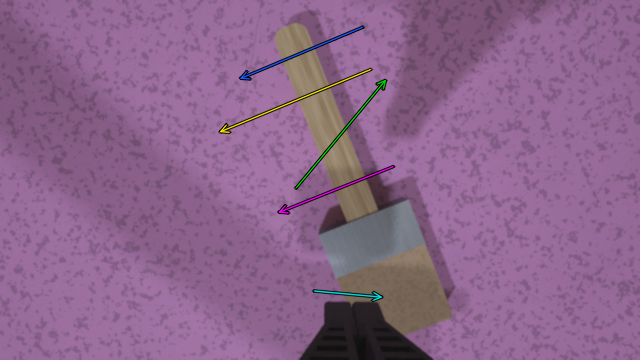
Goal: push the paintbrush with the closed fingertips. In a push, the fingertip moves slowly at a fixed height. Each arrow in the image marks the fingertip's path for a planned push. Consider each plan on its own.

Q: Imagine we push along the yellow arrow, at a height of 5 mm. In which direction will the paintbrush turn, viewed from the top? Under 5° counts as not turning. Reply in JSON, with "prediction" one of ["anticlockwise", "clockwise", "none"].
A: {"prediction": "anticlockwise"}

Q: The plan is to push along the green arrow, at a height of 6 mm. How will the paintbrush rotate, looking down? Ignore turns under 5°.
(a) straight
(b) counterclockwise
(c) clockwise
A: c

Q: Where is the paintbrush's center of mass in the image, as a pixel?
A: [362, 217]
